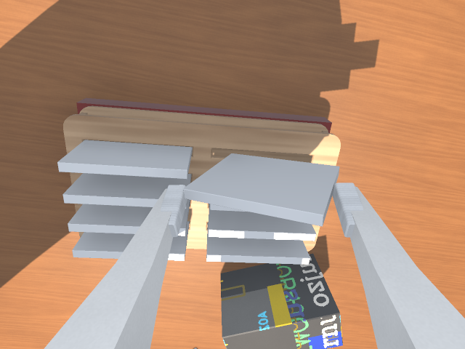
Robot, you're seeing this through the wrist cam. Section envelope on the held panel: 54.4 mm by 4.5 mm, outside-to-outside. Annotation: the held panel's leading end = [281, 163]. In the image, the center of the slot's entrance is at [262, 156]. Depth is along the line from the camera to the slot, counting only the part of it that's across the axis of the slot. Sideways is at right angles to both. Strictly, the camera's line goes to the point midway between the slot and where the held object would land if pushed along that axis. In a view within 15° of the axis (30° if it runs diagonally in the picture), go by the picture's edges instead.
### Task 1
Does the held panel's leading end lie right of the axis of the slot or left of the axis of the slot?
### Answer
Right
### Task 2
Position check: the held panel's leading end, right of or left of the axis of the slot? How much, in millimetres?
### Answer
7.3 mm right
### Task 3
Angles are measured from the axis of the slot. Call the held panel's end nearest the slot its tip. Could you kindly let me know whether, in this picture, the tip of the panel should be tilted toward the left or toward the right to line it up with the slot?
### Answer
The tip should be tilted toward the left.
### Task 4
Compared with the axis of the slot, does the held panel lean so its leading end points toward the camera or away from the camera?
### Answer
Away
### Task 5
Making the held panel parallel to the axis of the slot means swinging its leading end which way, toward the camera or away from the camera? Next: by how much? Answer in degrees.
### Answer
14° toward
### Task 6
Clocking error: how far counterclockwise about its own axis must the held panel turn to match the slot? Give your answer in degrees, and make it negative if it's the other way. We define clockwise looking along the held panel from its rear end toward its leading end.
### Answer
-8
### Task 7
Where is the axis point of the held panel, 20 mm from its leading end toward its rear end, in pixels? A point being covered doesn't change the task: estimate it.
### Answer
[268, 178]
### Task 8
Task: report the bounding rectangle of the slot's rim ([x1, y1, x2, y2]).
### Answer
[211, 148, 313, 164]
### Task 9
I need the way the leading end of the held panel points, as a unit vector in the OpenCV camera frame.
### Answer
[0.41, -0.36, 0.84]
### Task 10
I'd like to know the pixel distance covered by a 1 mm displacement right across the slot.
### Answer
1.9
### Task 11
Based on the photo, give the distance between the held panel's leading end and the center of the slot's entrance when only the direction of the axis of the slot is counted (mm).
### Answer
14.0
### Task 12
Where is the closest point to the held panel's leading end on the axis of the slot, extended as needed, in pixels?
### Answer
[267, 167]
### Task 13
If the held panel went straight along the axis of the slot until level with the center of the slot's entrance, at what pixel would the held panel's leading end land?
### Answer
[276, 153]
